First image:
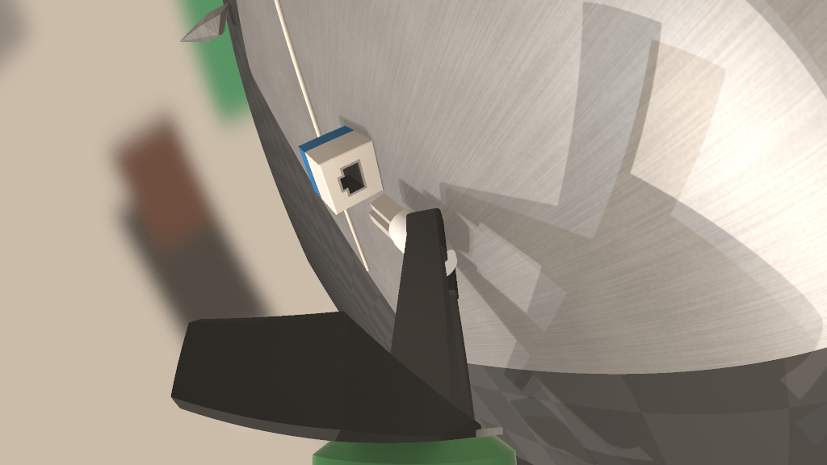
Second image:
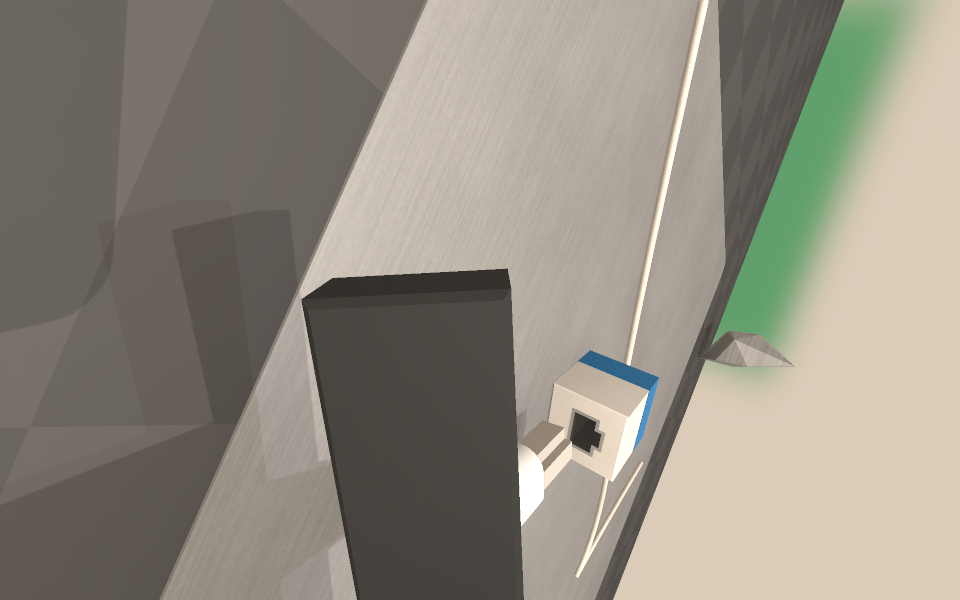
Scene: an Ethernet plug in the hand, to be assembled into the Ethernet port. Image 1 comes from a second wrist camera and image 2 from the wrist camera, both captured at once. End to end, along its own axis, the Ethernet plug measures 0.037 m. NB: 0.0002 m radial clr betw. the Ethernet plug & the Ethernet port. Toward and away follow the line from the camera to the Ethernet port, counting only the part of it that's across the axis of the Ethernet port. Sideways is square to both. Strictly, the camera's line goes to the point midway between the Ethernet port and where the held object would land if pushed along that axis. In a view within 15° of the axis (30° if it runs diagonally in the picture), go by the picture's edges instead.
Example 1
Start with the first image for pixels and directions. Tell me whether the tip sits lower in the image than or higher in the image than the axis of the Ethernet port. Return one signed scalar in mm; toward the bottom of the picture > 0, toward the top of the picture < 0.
2.2
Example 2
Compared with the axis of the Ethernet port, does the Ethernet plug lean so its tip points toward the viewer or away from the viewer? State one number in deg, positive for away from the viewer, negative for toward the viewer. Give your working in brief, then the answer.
Tip at (381, 208)
30 mm back along its center line: (432, 252)
If it were straight, that would be at (431, 250)
The difference has a component of 1.5 px away from the viewer
At about 1.8 px/mm, that's 1.5 / 1.8 = 0.8 mm
Its rear end leans asin(0.8 / 30) = 2° that way, so its tip points toward the viewer
=> -2
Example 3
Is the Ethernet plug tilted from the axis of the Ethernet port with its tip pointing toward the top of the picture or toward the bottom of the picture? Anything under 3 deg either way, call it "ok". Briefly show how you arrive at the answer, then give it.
Tip at (381, 208)
30 mm back along its center line: (432, 252)
If it were straight, that would be at (431, 250)
The difference has a component of 1.5 px toward the bottom of the picture
At about 3.17 px/mm, that's 1.5 / 3.17 = 0.5 mm
Its rear end leans asin(0.5 / 30) = 1° that way, so its tip points toward the top of the picture
=> ok
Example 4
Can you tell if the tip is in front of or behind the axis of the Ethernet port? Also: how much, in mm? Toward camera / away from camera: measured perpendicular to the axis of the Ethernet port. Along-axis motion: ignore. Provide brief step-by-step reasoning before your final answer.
The first image: tip at (381, 208), Ethernet port at (353, 178)
The second image: tip at (554, 442), Ethernet port at (582, 432)
Let g be the gap along the axis, d the offset away from the first image's camera, and s the offset downward in the first image
s ≈ 2.2 mm
In the first image it looks 15.3 mm out along the axis: 0.57 g + 0.82 d - 0.01 s = 15.3
In the second image it looks 7.1 mm out along the axis: 0.68 g - 0.47 d - 0.57 s = 7.1
Solving: g = 17.0 mm, d = 6.9 mm
=> behind, 6.9 mm
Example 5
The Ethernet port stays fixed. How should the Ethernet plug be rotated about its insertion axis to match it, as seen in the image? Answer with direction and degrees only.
clockwise 10 degrees
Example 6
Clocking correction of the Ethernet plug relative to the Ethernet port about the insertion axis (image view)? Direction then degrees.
CW 10 deg
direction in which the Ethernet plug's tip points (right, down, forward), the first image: [-0.60, -0.51, 0.62]
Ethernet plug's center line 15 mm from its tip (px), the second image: (524, 472)
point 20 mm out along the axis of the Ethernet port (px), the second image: (549, 470)
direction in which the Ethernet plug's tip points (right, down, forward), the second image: [0.61, -0.26, 0.74]
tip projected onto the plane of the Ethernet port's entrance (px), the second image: (581, 412)
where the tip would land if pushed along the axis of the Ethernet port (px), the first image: (360, 190)
